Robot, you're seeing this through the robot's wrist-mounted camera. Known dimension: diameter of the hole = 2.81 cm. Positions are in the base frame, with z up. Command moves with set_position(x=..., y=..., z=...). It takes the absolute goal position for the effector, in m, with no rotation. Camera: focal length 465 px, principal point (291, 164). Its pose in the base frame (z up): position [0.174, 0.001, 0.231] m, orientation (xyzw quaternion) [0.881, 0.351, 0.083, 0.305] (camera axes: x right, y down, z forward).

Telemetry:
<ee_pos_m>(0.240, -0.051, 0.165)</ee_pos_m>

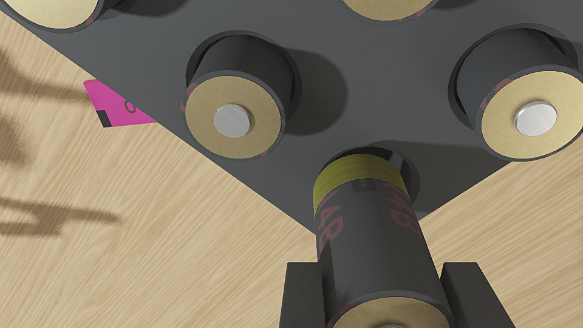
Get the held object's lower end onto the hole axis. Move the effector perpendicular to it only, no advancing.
set_position(x=0.247, y=-0.053, z=0.165)

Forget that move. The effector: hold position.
set_position(x=0.240, y=-0.051, z=0.165)
